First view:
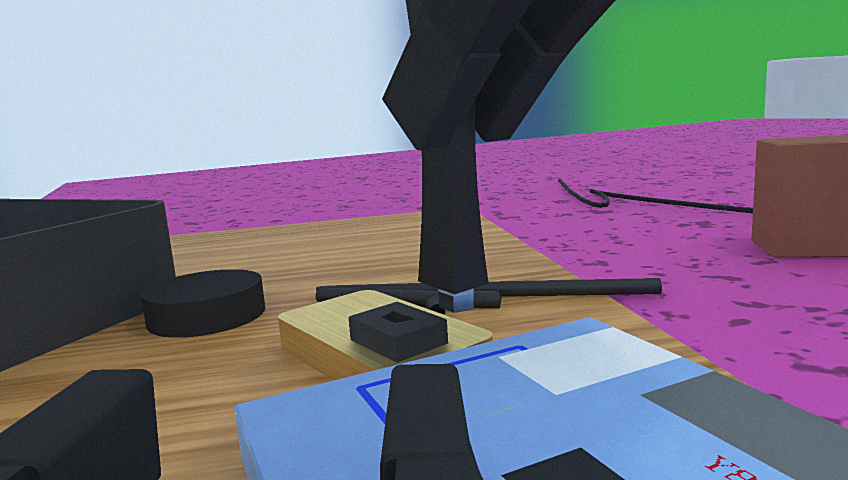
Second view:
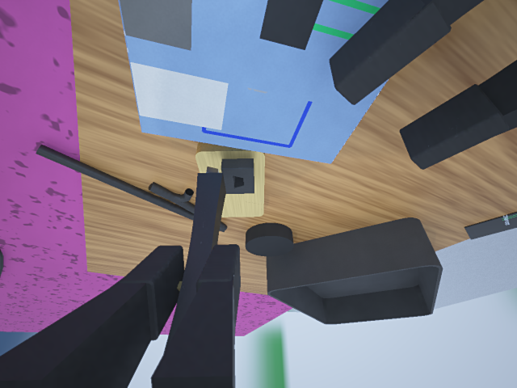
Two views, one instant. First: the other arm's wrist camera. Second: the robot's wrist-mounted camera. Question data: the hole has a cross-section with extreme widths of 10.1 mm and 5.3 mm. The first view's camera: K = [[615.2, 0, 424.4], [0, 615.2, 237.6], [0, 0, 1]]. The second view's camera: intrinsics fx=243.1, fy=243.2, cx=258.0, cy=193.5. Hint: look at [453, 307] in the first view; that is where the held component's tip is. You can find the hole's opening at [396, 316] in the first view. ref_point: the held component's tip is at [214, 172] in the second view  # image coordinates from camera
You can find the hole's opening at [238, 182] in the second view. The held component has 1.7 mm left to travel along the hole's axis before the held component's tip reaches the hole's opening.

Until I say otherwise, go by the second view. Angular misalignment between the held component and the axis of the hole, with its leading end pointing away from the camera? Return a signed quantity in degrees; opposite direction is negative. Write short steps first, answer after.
If it were straight, the held component would be seen about 49° from end-on
It's seen about 47° from end-on
Its rear end leans 49 - 47 = 2° nearer to the camera, so its leading end points further from the camera
Final answer: 2

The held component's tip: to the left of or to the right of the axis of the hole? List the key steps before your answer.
Leading end at [214, 172], hole at [238, 182]
Gap along the axis ≈ 1.7 mm
Pushed straight in, it lands at [214, 170]
Its miss has a component of 25.3 px to the left
Scale that way ≈ 1.95 px/mm
Offset = 25.3 / 1.95 = 13.0 mm
Final answer: Left

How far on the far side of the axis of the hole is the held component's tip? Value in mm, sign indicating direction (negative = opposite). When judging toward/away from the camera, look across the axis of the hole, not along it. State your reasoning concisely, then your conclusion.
The second view: leading end at [214, 172], hole at [238, 182]
The first view: leading end at [453, 307], hole at [396, 316]
Let g be the gap along the axis, d the offset away from the second view's camera, and s the offset to the right in the second view
s ≈ -13.0 mm
In the second view it looks -4.1 mm out along the axis: 0.77 g + 0.63 d + 0.04 s = -4.1
In the first view it looks 1.1 mm out along the axis: 0.94 g + 0.3 d - 0.14 s = 1.1
Solving: g = 1.7 mm, d = -7.8 mm
Final answer: -7.8
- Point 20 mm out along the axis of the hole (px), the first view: [390, 242]
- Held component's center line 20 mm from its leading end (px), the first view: [451, 233]
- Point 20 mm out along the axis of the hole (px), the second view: [237, 214]
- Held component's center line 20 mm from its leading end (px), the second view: [209, 205]
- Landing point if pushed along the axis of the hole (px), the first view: [454, 313]
